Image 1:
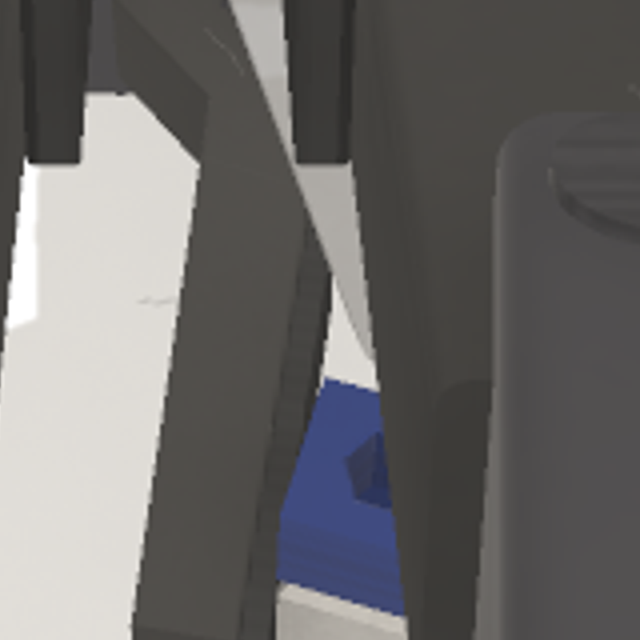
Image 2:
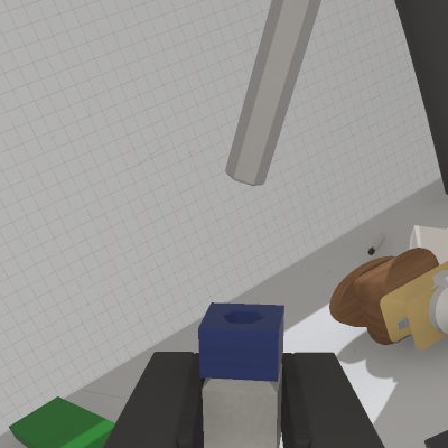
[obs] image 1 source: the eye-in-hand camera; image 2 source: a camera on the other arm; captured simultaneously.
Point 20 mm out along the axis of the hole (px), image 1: (413, 267)
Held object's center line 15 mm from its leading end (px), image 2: (282, 49)
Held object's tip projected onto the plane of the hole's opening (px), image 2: (245, 310)
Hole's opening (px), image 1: (390, 469)
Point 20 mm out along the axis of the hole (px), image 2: (241, 162)
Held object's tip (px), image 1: (399, 328)
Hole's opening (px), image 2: (243, 316)

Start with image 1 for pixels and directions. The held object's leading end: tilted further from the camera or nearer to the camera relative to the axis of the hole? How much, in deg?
Nearer, 4°
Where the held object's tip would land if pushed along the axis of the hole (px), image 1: (380, 503)
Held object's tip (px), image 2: (244, 179)

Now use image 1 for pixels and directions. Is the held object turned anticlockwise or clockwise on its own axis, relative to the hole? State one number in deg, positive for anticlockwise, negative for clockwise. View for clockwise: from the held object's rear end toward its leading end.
5

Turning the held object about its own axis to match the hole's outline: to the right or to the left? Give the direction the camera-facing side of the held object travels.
Left

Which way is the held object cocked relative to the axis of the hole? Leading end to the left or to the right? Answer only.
Right

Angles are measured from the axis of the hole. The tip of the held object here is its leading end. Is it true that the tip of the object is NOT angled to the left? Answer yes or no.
yes

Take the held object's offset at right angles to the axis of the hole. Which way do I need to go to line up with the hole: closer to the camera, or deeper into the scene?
Deeper into the scene.

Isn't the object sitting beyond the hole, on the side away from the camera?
No
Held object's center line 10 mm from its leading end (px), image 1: (354, 200)

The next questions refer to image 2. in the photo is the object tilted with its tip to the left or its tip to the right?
left

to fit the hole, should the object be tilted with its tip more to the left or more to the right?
right
